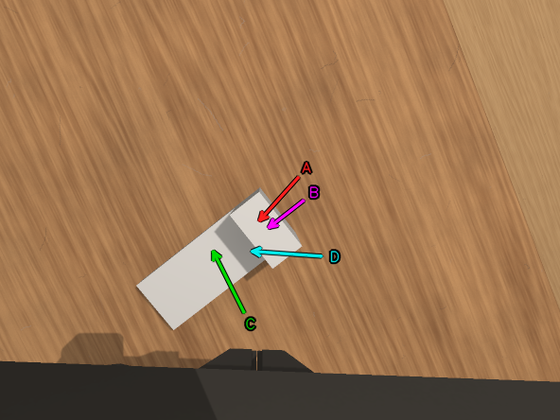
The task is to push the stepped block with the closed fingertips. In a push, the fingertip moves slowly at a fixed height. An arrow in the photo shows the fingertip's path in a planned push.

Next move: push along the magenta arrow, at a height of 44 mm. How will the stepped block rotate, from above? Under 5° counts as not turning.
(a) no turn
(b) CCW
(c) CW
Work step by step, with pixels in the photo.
The push goes from (303, 200) to (269, 227).
In the photo, it goes mostly left.
The center of mass is at (234, 246). Projected to the push's height, it's at (231, 255).
The push's line passes through the center of mass.
Pushing left, through the center of mass, slides it with almost no turn.
Answer: a
